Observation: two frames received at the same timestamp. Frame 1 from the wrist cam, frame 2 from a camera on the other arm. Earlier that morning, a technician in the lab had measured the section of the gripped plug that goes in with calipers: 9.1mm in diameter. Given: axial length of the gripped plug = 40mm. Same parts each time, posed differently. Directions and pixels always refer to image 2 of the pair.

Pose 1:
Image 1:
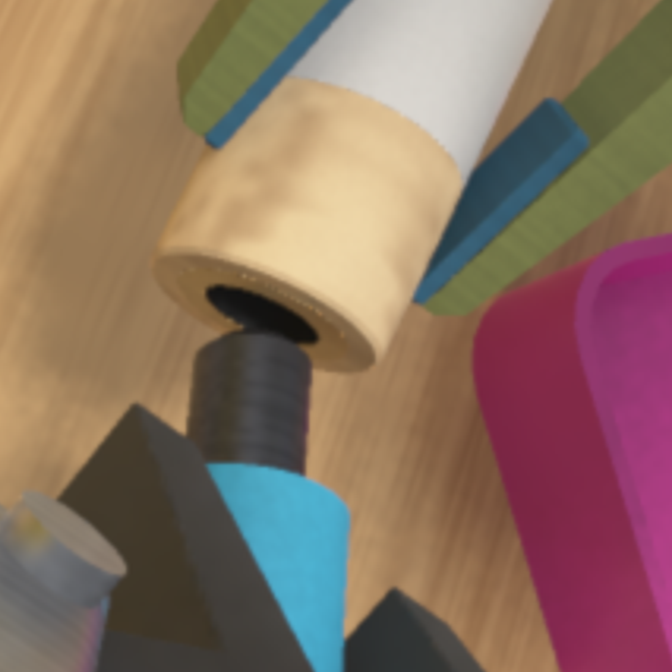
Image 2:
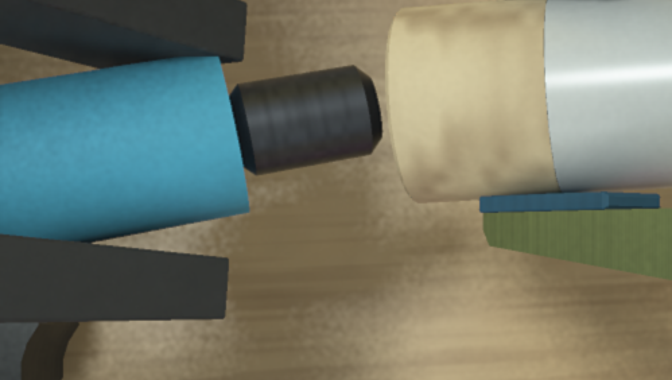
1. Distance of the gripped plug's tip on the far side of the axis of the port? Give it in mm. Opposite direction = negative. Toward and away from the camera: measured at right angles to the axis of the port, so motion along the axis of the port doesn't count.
-1.4
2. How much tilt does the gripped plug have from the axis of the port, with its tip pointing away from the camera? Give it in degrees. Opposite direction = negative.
24
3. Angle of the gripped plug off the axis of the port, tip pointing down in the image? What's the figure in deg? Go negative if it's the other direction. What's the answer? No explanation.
-6
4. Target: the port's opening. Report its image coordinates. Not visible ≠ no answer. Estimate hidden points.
x=409, y=106
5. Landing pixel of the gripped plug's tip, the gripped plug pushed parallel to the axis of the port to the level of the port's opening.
x=406, y=105
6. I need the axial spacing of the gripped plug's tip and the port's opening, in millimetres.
3.2

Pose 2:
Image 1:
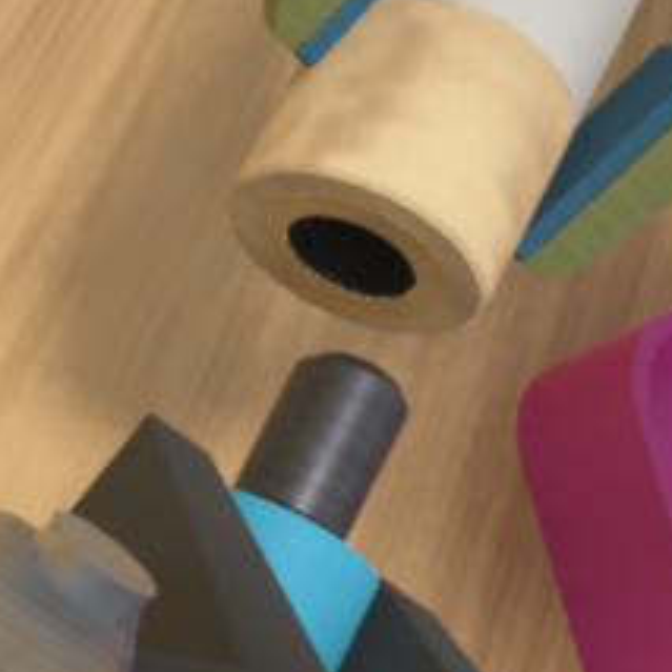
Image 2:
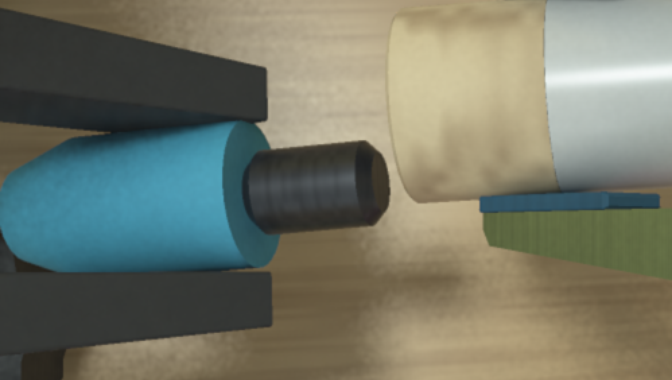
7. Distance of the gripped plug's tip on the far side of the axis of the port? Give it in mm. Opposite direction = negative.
3.8
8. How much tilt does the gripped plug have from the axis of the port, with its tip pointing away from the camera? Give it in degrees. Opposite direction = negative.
-2
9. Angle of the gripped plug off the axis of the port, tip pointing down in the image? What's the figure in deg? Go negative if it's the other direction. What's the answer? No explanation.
-2
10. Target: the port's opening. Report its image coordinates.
x=409, y=106
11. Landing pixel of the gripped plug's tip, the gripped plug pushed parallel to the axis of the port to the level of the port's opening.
x=423, y=179
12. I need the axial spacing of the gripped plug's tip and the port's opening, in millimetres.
4.5

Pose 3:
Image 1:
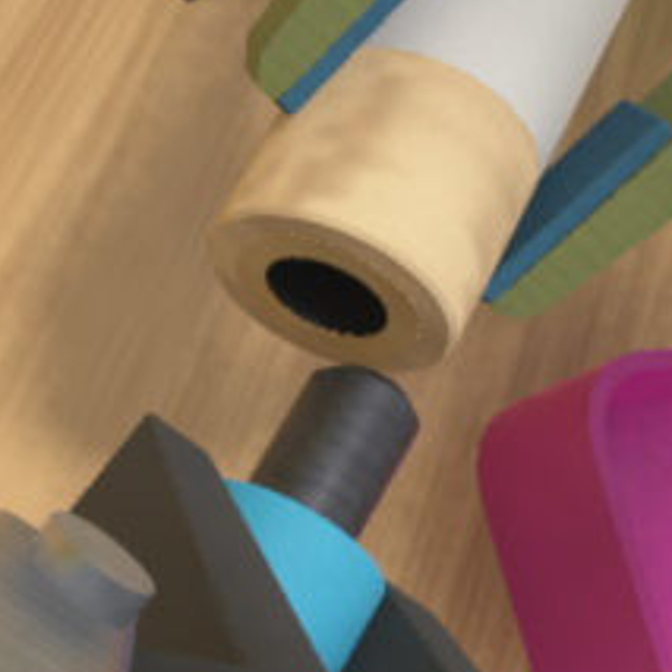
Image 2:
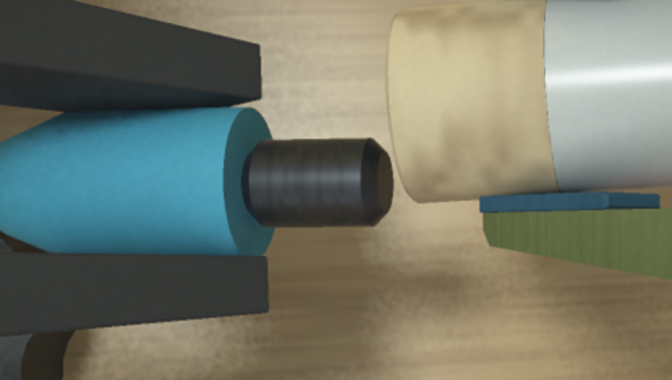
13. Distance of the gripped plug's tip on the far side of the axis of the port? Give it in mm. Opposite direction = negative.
0.3
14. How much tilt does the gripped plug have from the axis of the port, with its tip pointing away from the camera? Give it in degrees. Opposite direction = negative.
-1
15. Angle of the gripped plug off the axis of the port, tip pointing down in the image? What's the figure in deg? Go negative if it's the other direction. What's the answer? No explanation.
3
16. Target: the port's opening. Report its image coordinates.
x=409, y=106
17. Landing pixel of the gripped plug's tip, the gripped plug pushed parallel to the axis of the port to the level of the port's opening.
x=415, y=180
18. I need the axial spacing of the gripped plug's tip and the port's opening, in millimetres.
3.1

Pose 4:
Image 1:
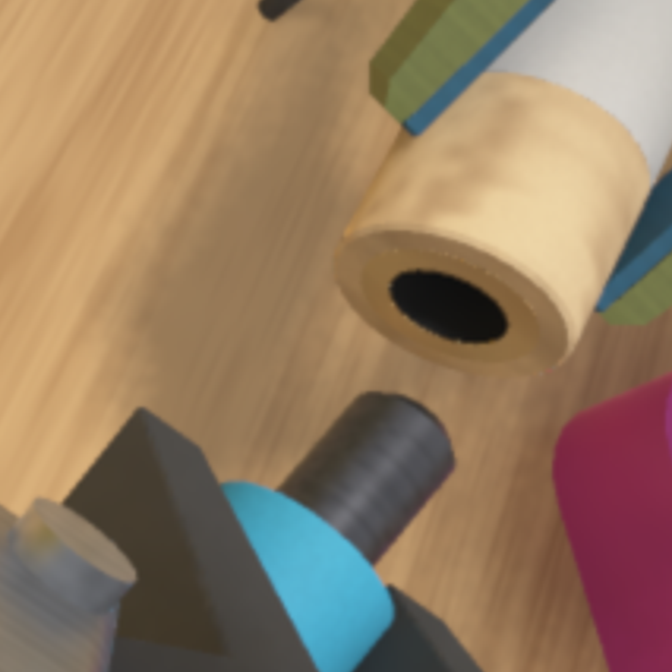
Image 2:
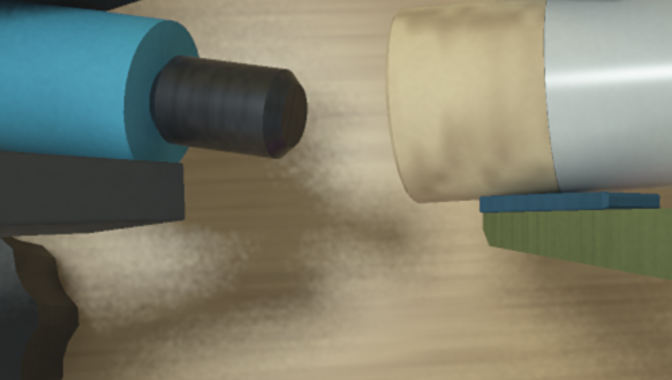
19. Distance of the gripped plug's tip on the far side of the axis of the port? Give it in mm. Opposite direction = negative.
-2.5
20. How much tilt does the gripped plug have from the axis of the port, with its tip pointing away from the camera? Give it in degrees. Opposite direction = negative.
-5
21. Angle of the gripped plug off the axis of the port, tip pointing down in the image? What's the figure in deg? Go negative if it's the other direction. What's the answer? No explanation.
11
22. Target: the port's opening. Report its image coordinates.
x=409, y=106
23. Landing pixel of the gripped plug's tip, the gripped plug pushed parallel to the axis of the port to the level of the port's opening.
x=403, y=108
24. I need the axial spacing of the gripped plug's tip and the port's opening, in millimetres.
11.1

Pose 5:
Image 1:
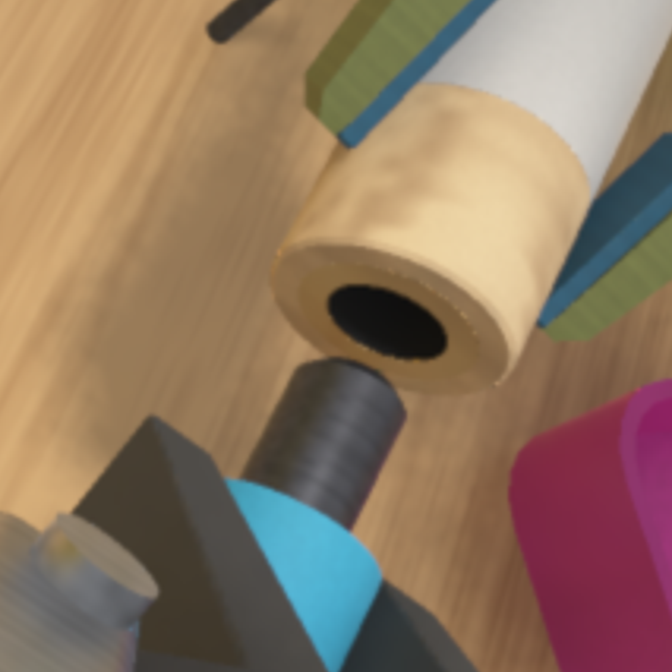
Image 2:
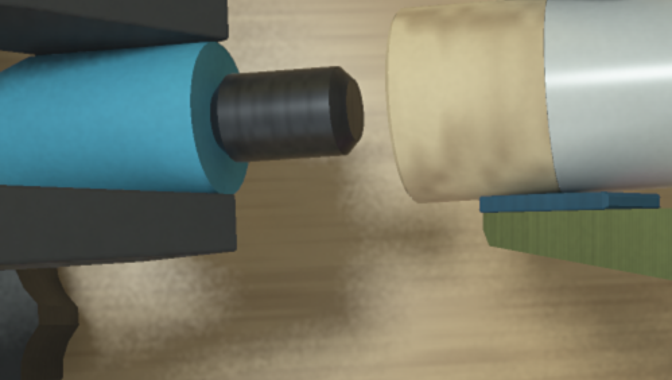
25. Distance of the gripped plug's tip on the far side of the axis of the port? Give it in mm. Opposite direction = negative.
0.0
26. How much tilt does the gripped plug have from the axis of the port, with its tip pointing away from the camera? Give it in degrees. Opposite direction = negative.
0
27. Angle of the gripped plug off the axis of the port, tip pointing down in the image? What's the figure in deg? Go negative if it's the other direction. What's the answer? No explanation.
0
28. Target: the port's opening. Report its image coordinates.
x=409, y=106
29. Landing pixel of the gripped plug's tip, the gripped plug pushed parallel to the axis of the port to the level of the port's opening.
x=409, y=106
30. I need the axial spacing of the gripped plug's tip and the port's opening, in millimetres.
5.6

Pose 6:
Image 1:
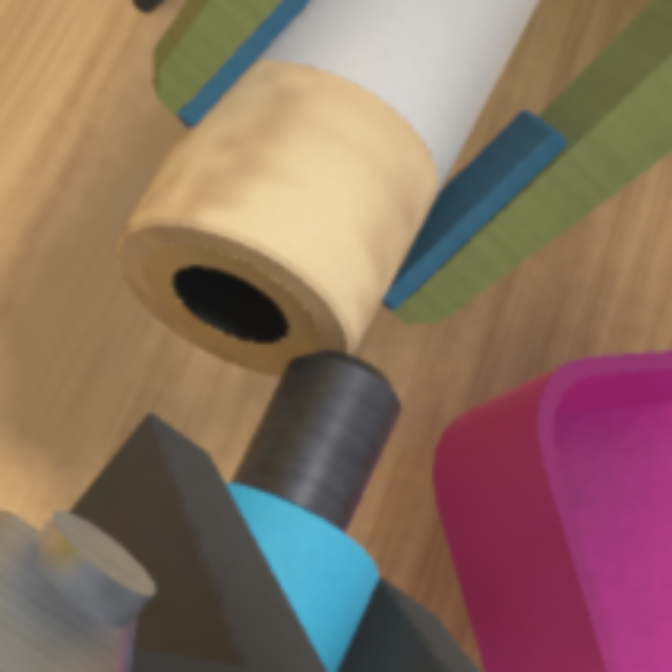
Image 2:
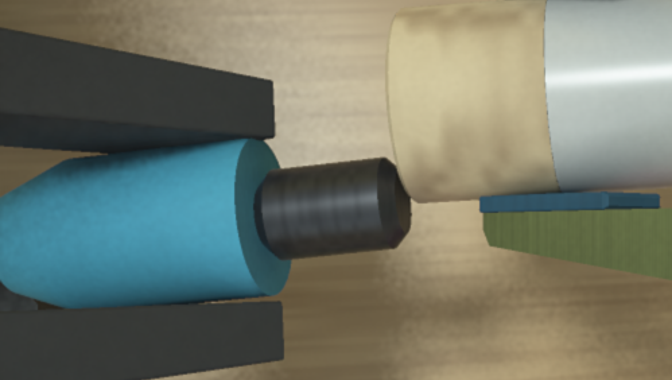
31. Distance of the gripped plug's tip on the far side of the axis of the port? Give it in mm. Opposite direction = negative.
-4.5
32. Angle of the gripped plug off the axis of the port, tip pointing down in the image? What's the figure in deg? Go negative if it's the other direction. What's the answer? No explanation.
-3
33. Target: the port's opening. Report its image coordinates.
x=409, y=106
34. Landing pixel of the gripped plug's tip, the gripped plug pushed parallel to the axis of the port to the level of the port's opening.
x=406, y=201
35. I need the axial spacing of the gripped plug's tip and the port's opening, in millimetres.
0.3
